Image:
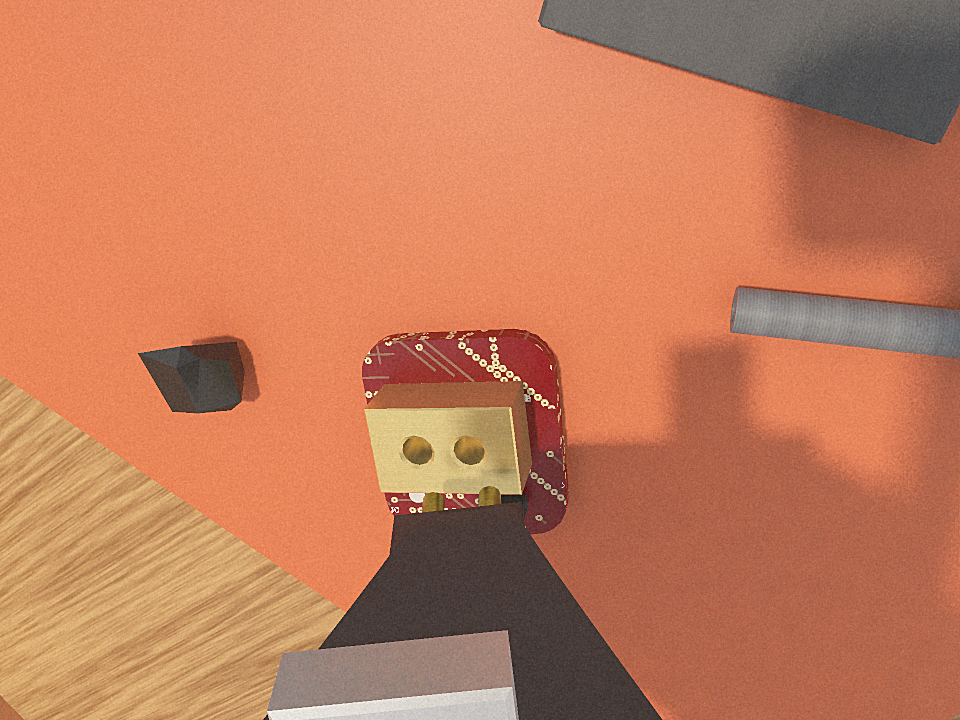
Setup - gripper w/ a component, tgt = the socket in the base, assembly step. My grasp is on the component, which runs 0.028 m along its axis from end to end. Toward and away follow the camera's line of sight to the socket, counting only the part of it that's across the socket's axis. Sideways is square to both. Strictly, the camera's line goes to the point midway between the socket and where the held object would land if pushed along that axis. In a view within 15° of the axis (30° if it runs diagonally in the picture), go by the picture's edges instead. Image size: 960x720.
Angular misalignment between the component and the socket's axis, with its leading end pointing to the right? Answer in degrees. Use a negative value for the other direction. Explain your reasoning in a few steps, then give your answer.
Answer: Leading end at (461, 498)
10 mm back along its center line: (461, 526)
If it were straight, that would be at (449, 525)
The difference has a component of 11.6 px to the right
At about 4.96 px/mm, that's 11.6 / 4.96 = 2.3 mm
Its tail end leans asin(2.3 / 10) = 13° that way, so its leading end points to the left
Final answer: -13
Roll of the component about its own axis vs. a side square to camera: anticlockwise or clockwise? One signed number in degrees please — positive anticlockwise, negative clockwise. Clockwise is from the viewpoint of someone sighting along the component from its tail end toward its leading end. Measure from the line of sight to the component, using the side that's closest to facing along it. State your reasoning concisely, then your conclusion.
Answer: Across its leading end, its midline runs from (423, 502) to (500, 494)
Square to the camera, that would run from (422, 498) to (500, 498)
So it's rolled about 7° anticlockwise
Final answer: 7
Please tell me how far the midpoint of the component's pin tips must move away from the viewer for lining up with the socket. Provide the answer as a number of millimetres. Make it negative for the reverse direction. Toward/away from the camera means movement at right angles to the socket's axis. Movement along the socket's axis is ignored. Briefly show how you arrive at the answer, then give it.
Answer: Leading end at (461, 498), socket at (442, 452)
Gap along the axis ≈ 7.7 mm
Pushed straight in, it lands at (470, 479)
Its miss has a component of 11.4 px away from the viewer
Scale that way ≈ 3.79 px/mm
Offset = 11.4 / 3.79 = 3.0 mm
Final answer: -3.0
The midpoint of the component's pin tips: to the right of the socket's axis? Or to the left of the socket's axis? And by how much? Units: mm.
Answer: right, 8.2 mm
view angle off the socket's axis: 33 degrees
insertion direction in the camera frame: [0.23, -0.38, 0.90]
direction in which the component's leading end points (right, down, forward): [-0.02, -0.40, 0.92]
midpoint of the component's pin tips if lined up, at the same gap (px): (432, 470)
